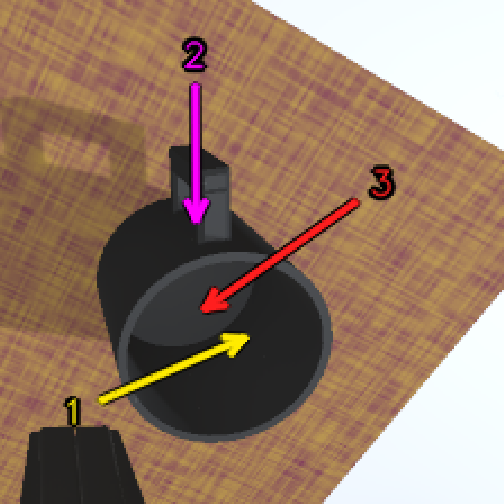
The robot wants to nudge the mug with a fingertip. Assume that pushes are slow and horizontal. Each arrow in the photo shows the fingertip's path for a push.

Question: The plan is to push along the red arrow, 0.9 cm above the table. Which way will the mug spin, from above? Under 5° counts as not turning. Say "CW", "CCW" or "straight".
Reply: CW
